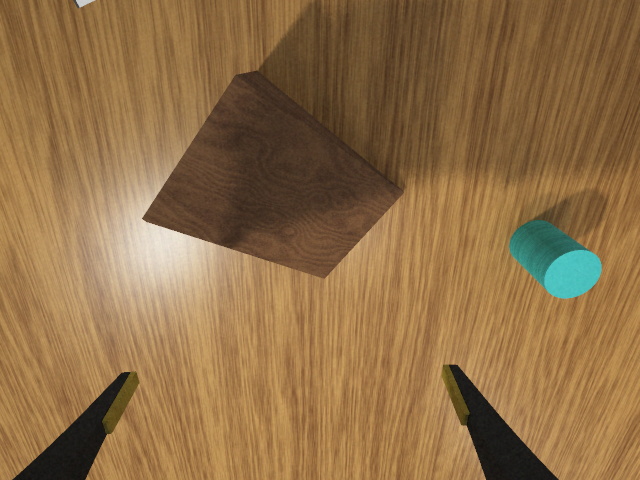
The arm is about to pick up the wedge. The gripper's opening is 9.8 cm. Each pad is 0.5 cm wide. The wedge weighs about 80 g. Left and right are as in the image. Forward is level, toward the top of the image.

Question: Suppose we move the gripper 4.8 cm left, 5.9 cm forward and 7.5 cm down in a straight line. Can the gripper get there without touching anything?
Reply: No.
